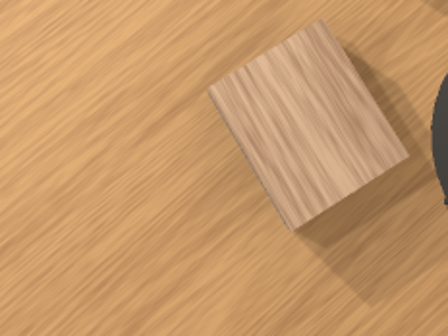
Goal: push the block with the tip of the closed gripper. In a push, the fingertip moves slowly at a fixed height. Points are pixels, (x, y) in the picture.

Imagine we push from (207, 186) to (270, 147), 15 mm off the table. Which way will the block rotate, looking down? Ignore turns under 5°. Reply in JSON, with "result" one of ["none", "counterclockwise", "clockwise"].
{"result": "none"}
